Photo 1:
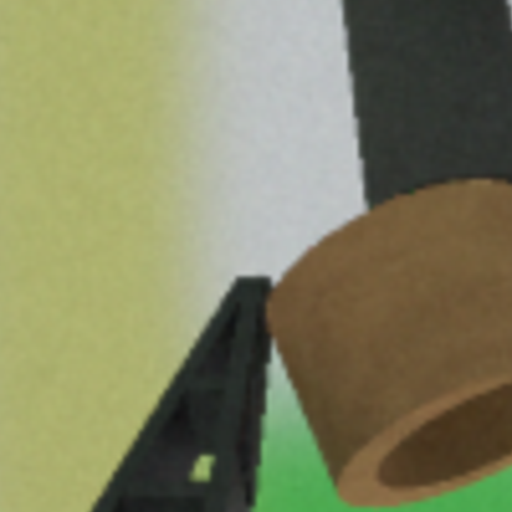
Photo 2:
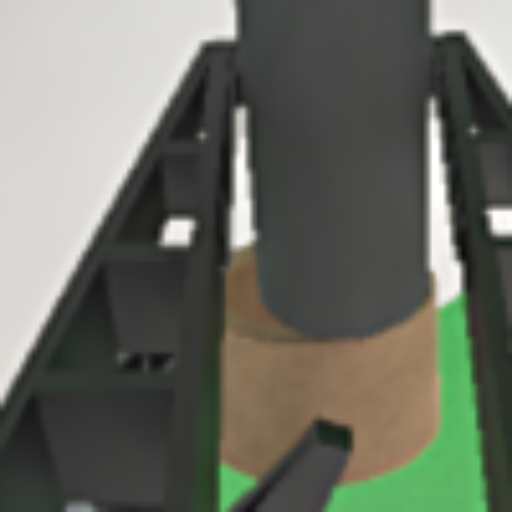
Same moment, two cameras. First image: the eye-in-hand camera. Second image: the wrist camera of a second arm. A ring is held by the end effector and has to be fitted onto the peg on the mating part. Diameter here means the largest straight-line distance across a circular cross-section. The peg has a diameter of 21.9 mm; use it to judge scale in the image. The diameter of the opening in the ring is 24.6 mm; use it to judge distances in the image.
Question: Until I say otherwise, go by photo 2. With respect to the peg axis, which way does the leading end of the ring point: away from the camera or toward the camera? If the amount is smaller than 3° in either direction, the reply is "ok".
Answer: away
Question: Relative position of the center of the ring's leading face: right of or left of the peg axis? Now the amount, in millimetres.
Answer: 4.1 mm left
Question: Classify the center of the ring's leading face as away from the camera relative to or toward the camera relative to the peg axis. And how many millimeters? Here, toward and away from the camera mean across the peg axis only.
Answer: 7.7 mm away
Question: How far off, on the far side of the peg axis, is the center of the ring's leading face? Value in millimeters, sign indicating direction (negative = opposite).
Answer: +7.7
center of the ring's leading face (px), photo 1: (402, 268)
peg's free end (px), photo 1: (460, 221)
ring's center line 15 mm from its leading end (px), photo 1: (456, 381)
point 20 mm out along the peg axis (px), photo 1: (485, 375)
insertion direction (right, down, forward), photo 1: [-0.16, -0.86, 0.48]
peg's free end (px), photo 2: (343, 280)
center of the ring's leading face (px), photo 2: (311, 283)
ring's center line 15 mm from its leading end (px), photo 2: (317, 379)
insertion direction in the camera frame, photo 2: [0.00, -0.86, -0.51]
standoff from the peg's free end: 7.4 mm
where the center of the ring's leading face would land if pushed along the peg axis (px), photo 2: (309, 242)
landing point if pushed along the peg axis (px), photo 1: (395, 212)
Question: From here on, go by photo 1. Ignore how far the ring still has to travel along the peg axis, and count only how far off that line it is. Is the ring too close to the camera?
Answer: Yes.
